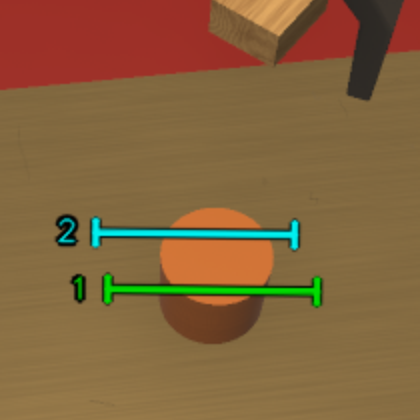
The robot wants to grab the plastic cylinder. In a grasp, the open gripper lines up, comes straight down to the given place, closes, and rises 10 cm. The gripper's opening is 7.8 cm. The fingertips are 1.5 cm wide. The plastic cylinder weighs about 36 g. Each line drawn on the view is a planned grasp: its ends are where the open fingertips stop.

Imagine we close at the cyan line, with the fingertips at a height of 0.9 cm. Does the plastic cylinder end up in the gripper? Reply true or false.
false
